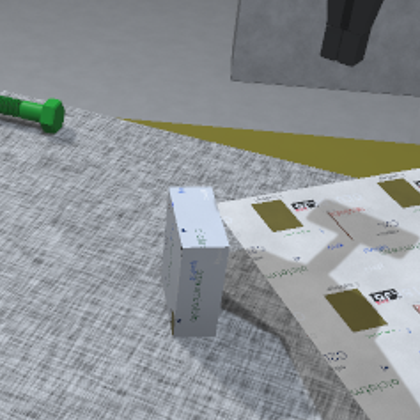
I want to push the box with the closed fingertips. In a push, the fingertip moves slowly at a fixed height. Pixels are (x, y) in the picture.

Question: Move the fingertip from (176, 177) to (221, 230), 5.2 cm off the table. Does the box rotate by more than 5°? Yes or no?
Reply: Yes
